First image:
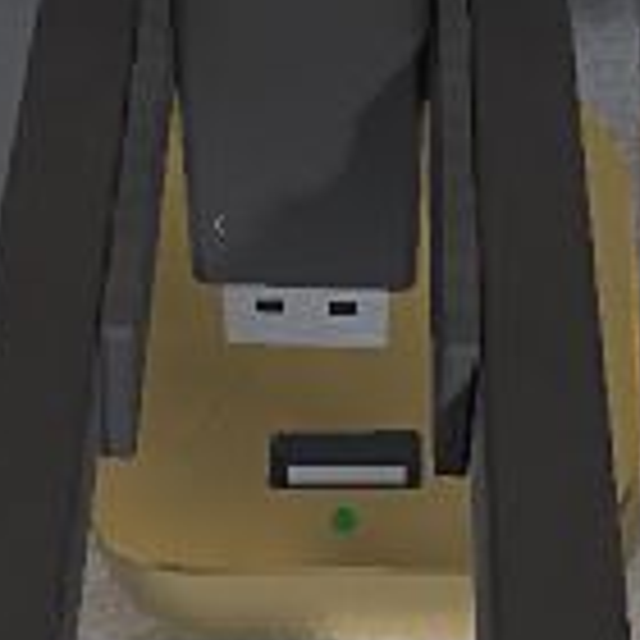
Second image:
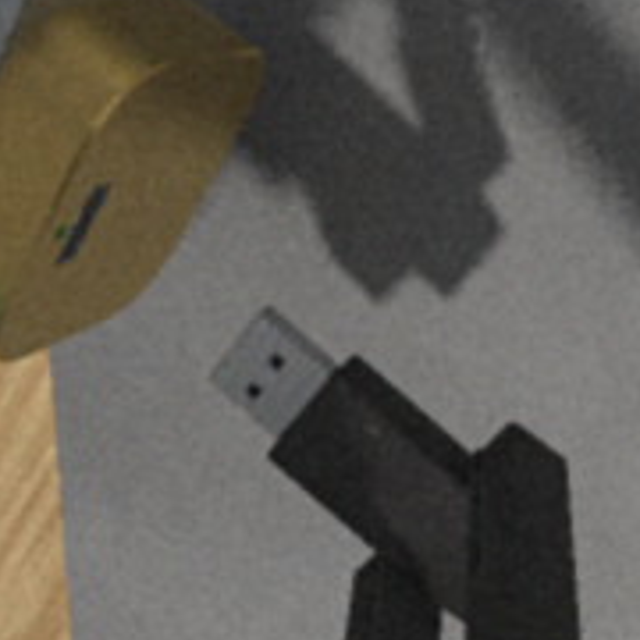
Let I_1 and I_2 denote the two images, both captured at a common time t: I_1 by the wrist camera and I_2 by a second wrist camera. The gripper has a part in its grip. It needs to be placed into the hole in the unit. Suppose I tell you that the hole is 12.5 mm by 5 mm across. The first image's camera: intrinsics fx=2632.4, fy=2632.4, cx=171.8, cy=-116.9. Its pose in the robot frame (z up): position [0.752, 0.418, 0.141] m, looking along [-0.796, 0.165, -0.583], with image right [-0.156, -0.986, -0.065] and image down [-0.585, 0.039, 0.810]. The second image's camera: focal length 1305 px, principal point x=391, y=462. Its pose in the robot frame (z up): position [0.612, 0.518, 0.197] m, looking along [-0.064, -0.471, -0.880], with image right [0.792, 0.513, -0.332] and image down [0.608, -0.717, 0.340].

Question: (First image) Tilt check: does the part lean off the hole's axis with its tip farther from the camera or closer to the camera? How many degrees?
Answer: Closer, 2 degrees

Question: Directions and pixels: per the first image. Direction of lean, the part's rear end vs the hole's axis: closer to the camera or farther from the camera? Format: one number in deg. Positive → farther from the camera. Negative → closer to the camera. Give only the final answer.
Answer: 2

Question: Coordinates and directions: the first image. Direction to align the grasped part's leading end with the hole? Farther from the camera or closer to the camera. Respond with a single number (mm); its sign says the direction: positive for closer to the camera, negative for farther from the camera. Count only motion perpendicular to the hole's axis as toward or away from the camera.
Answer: 0

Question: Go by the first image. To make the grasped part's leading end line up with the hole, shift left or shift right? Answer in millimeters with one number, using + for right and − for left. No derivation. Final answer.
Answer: 0
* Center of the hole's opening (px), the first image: x=345, y=459
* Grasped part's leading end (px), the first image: x=307, y=320
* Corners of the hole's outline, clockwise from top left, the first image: x=270, y=431, x=422, y=430, x=422, y=488, x=268, y=488
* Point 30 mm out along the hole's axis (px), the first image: x=302, y=289
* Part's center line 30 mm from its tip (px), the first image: x=304, y=84
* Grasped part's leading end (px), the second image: x=237, y=341
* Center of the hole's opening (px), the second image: x=82, y=224
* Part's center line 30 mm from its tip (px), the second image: x=416, y=496
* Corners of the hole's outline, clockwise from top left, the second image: x=92, y=187, x=113, y=181, x=74, y=259, x=52, y=267
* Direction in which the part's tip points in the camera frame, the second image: [-0.75, -0.65, -0.05]
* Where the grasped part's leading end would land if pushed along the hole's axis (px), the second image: x=83, y=223
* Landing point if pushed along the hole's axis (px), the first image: x=343, y=459
